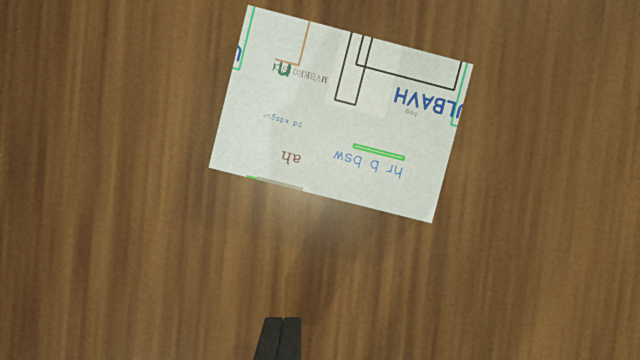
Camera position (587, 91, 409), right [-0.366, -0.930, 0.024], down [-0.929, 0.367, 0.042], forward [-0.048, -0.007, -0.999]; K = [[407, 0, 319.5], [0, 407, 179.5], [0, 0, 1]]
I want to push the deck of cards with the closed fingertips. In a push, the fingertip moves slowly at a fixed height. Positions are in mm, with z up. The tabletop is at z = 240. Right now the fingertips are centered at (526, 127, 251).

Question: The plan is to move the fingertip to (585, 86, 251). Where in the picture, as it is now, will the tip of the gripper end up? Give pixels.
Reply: (325, 164)

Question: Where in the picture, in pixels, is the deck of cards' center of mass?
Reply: (339, 118)

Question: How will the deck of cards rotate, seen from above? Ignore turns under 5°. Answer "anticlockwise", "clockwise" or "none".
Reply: none
